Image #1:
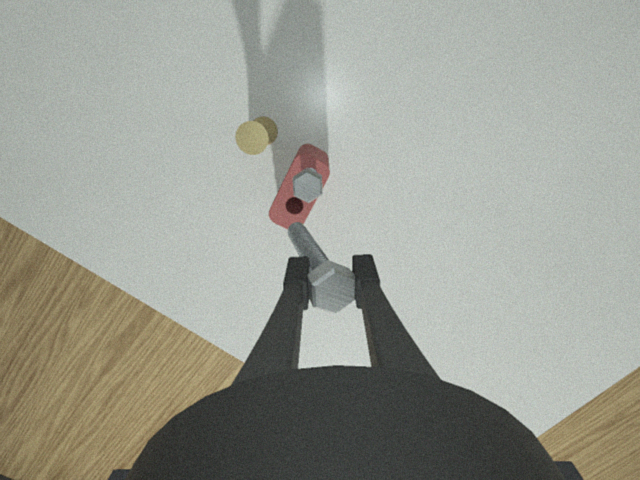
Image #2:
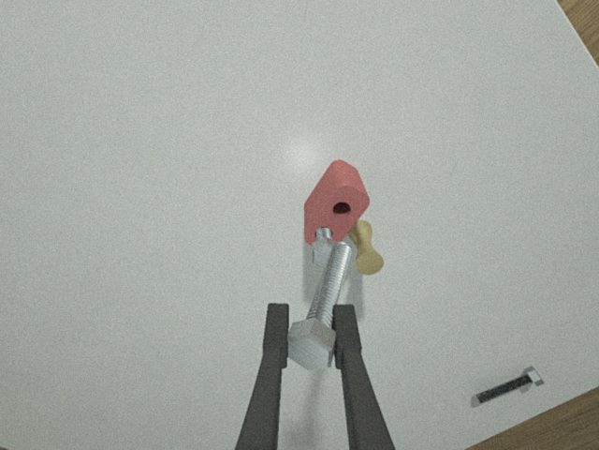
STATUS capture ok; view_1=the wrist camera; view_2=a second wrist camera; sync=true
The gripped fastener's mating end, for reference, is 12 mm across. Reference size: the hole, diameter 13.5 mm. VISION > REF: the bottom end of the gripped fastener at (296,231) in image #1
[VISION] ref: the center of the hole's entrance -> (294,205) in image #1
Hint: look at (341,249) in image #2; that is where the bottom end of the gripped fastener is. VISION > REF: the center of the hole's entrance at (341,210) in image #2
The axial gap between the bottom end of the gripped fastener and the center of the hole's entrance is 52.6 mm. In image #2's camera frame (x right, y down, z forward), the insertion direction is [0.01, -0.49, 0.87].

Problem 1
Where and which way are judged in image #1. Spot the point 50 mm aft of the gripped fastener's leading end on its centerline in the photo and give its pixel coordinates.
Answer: (317,265)
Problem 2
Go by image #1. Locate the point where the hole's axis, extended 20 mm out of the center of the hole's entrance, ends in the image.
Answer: (292,214)
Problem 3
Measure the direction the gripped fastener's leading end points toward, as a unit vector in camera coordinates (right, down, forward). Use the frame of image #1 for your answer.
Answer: [-0.26, -0.35, 0.90]
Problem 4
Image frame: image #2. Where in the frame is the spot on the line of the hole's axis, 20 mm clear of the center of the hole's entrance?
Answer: (344,223)
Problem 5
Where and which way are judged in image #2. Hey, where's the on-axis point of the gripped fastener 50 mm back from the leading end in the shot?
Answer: (323,307)
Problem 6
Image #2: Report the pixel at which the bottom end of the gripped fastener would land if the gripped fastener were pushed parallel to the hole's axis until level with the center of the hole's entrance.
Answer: (334,209)
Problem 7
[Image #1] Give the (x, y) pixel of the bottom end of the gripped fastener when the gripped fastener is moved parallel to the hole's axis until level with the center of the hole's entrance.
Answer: (301,205)
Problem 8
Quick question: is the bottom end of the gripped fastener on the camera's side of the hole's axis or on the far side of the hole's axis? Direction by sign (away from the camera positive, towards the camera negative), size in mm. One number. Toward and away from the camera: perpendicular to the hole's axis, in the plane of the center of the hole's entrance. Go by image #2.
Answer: -1.5
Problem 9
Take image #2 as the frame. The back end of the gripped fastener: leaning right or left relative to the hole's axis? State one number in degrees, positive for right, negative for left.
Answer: -15
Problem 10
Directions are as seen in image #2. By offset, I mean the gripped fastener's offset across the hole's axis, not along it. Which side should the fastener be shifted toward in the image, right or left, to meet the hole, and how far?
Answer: Right, 5.1 mm
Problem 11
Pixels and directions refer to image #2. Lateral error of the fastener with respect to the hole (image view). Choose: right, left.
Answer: Left
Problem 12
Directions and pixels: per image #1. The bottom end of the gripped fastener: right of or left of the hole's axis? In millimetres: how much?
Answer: right, 5.2 mm
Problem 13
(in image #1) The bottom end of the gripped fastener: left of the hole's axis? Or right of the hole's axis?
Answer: right
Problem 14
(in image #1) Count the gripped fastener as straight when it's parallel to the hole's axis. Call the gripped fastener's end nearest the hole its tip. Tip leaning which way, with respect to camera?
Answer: Away from the camera.
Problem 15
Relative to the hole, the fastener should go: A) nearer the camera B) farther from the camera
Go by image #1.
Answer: B
